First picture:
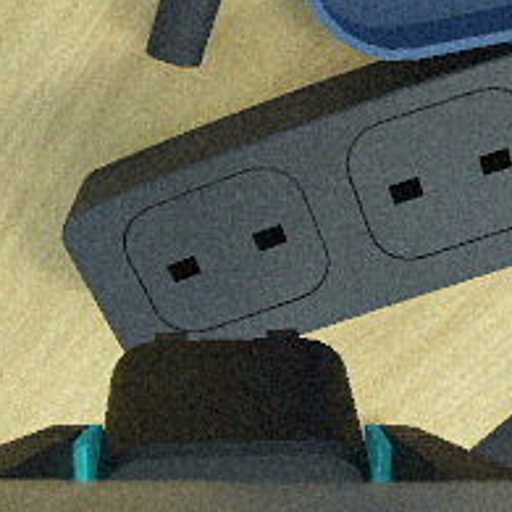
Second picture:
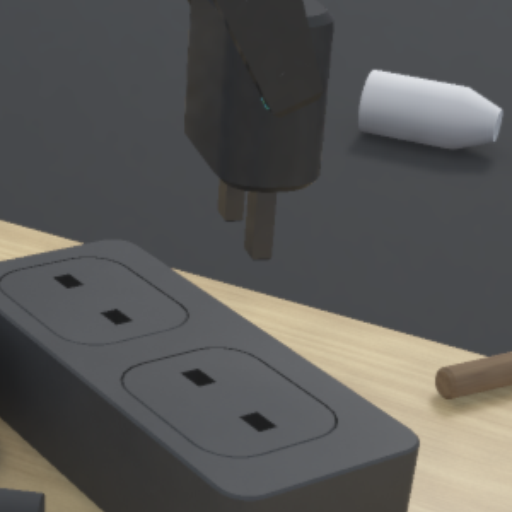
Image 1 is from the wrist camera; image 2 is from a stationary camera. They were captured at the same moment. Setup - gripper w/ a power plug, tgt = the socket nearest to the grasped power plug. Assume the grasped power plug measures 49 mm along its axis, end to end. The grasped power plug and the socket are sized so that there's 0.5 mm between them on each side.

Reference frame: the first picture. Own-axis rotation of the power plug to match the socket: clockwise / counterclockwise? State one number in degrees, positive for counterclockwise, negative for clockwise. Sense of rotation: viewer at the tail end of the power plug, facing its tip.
22
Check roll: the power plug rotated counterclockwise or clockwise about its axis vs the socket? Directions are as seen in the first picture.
Clockwise
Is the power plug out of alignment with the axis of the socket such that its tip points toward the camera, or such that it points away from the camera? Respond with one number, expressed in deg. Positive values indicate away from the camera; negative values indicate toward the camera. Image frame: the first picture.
1
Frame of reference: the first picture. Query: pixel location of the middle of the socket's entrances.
(226, 253)
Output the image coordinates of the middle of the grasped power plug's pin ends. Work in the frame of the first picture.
(226, 337)
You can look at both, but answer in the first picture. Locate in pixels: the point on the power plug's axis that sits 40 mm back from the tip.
(232, 463)
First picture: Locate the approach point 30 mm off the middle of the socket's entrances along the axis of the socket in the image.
(223, 318)
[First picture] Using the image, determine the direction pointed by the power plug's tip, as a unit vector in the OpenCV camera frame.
[-0.04, -0.60, 0.80]
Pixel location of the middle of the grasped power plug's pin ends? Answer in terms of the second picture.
(243, 235)
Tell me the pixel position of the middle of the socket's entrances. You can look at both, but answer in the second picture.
(227, 399)
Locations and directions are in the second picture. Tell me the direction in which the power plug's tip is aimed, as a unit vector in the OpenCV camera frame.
[-0.03, 0.88, 0.47]
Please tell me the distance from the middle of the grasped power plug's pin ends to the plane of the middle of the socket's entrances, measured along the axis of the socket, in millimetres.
38.1 mm
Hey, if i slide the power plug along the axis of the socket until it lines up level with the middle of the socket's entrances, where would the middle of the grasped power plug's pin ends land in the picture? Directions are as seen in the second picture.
(225, 397)
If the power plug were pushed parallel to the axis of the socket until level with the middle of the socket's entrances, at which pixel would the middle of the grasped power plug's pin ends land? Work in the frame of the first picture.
(230, 253)
